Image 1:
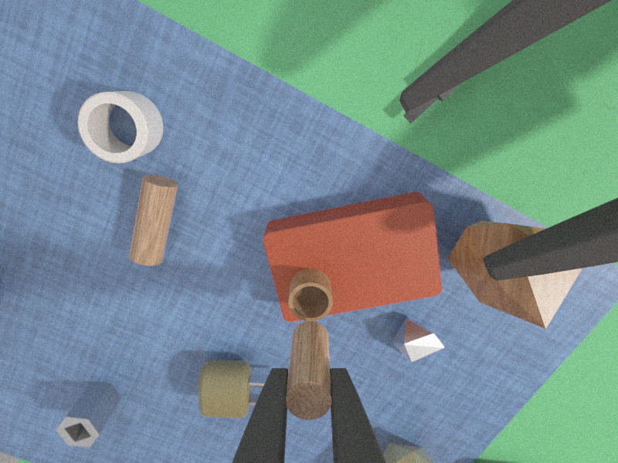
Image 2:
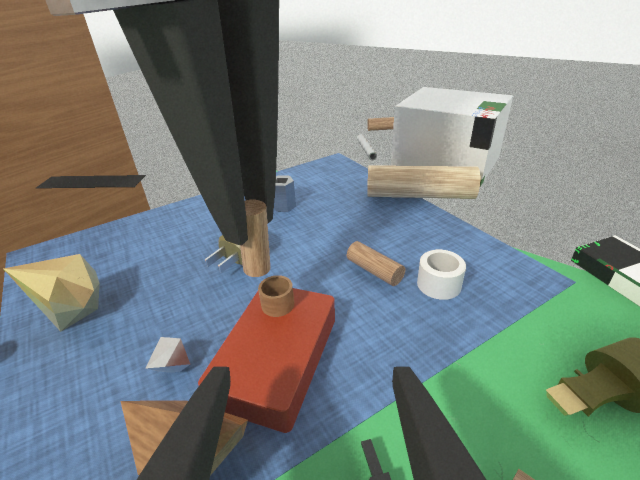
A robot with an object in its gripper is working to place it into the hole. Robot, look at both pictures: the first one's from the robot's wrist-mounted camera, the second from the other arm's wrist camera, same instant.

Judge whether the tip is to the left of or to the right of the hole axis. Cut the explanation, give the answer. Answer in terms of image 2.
Left
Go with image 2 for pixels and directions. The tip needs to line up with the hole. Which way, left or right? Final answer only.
Right
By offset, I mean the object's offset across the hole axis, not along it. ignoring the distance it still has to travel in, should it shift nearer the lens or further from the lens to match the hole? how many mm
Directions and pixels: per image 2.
nearer the lens, 7.7 mm
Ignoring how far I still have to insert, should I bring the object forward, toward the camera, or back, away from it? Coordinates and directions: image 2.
I should bring it forward.
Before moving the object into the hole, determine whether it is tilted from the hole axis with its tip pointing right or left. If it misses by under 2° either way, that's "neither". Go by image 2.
Left
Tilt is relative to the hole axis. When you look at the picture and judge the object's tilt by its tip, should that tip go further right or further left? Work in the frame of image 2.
The tip should go further right.
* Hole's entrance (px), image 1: (310, 302)
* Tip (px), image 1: (310, 337)
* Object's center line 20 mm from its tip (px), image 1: (309, 366)
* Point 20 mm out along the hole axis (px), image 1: (310, 329)
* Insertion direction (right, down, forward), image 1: [0.00, -0.35, 0.94]
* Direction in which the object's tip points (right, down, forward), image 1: [0.02, -0.28, 0.96]
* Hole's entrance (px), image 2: (275, 286)
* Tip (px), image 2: (256, 268)
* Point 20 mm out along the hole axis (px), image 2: (271, 257)
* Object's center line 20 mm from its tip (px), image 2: (254, 238)
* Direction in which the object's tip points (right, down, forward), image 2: [-0.01, 0.81, 0.59]
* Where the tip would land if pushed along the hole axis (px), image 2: (259, 280)
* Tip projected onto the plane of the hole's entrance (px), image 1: (310, 325)
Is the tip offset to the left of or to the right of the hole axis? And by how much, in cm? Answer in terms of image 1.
0.02 cm left
